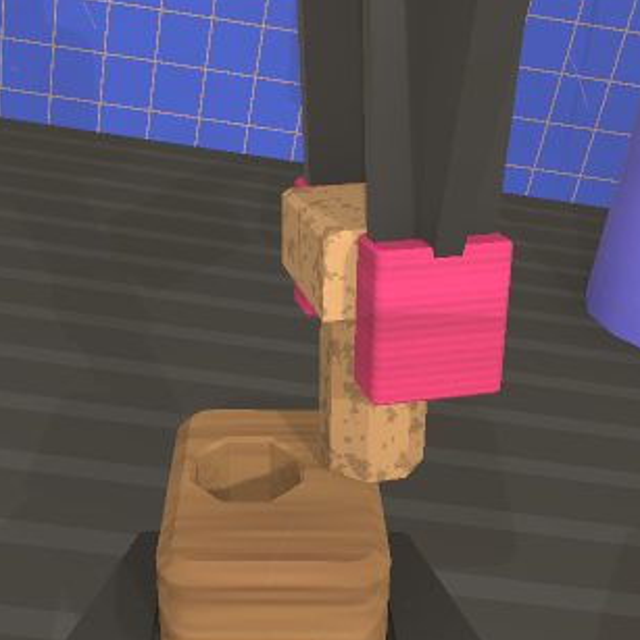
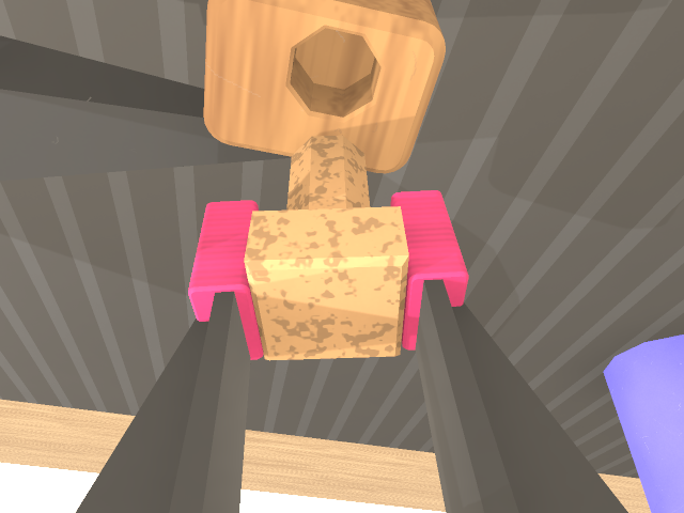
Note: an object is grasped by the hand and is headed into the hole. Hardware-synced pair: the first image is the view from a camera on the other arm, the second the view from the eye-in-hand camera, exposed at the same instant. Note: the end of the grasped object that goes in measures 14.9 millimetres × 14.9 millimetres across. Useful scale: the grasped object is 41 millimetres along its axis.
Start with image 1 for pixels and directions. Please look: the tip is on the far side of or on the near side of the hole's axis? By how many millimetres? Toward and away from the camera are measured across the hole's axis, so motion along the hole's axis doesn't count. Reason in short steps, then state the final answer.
Image 1: tip at (370, 455), hole at (247, 467)
Image 2: tip at (328, 166), hole at (334, 77)
Let g be the gap along the axis, d the offset away from image 1's camera, and s the offset to the right in image 1
s ≈ 18.9 mm
In image 1 it looks 1.4 mm out along the axis: 0.82 g + 0.57 d - 0.04 s = 1.4
In image 2 it looks -0.2 mm across the axis (right is positive): 0.98 d - 0.19 s = -0.2
Solving: g = 0.2 mm, d = 3.5 mm
So: Far side, 3.5 mm
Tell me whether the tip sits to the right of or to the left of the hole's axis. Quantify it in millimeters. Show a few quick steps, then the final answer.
Tip at (370, 455), hole at (247, 467)
Gap along the axis ≈ 0.4 mm
Pushed straight in, it lands at (370, 457)
Its miss has a component of 122.3 px right
Scale that way ≈ 6.48 px/mm
Offset = 122.3 / 6.48 = 18.9 mm
So: Right, 18.9 mm
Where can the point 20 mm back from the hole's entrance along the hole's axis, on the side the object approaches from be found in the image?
(245, 352)
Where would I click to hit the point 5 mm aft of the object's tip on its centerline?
(371, 427)
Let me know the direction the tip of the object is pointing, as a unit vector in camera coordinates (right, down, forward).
[0.01, 0.92, 0.38]
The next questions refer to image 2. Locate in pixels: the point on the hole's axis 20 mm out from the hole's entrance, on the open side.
(331, 131)
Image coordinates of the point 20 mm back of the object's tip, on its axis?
(329, 228)
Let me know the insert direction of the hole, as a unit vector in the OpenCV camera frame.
[0.01, -0.68, 0.74]
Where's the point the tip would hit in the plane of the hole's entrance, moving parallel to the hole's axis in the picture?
(328, 165)
